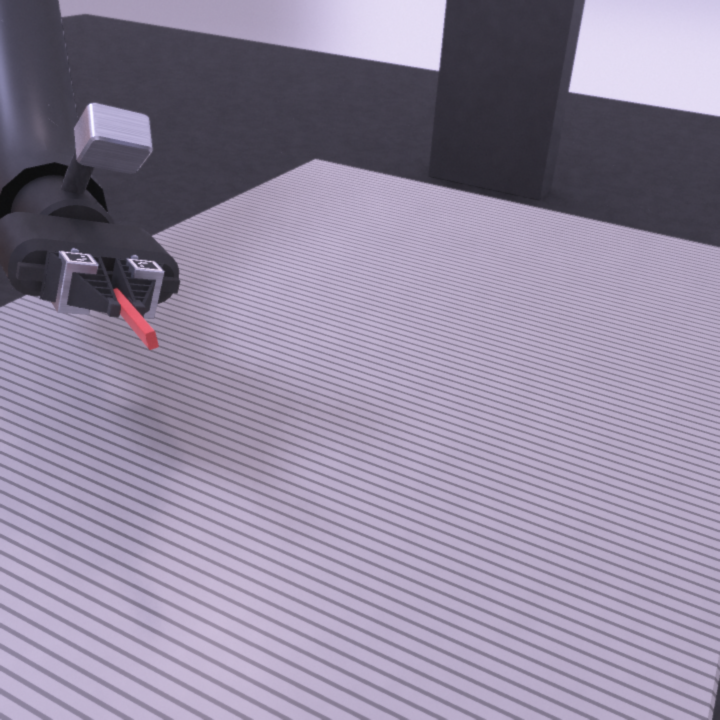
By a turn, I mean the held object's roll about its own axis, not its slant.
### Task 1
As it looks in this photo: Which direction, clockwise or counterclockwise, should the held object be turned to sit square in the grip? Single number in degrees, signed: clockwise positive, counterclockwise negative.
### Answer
+23

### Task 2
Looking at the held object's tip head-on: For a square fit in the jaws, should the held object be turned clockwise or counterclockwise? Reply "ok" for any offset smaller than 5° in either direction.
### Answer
clockwise

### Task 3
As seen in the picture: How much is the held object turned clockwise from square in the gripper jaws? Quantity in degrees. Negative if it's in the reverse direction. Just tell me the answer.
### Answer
-23
